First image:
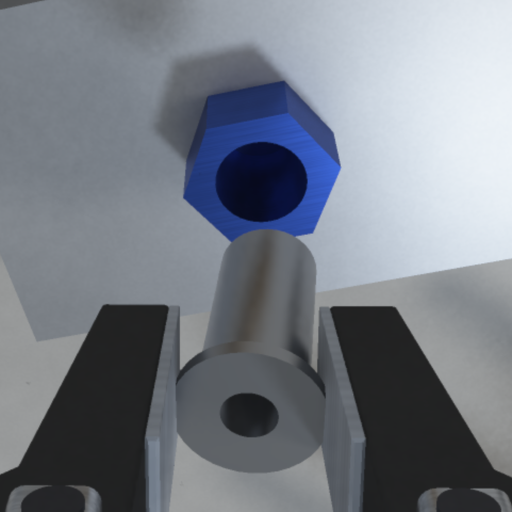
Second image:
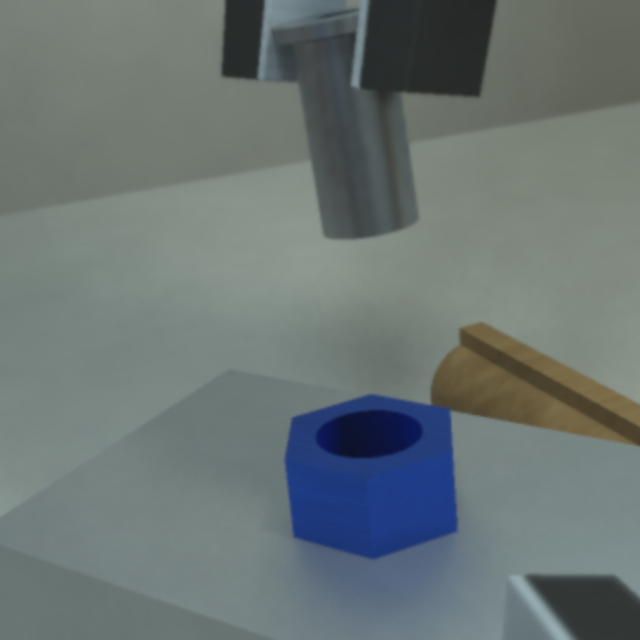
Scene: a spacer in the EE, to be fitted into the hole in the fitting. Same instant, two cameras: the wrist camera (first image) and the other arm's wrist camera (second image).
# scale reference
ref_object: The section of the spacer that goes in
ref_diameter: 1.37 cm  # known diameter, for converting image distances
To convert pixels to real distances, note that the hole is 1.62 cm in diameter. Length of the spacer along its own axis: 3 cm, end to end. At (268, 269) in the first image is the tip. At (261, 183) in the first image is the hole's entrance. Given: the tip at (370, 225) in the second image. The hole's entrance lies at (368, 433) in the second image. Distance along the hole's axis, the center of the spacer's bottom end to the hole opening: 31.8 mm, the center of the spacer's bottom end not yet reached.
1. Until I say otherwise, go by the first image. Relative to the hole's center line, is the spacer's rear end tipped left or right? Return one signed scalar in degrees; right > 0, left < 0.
-6

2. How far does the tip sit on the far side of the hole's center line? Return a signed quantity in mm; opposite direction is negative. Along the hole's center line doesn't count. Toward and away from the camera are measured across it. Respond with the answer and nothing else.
-3.8

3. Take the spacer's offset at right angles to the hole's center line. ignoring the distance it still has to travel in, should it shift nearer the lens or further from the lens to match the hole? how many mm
further from the lens, 3.8 mm

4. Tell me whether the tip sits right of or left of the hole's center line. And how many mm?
0.3 mm right

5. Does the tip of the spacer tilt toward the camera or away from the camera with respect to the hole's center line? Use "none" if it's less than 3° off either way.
none
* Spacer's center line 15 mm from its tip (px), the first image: (259, 335)
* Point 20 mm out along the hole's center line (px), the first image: (265, 246)
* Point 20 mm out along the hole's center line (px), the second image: (358, 310)
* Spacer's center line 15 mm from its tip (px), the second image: (354, 121)
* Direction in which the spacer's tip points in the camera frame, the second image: [0.21, 0.92, 0.32]
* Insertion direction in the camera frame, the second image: [0.15, 0.90, 0.42]
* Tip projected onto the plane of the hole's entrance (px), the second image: (386, 424)
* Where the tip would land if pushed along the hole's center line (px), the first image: (262, 163)

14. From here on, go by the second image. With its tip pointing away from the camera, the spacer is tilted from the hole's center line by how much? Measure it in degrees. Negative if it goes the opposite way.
-5

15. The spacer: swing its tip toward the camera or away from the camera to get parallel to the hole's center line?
Away
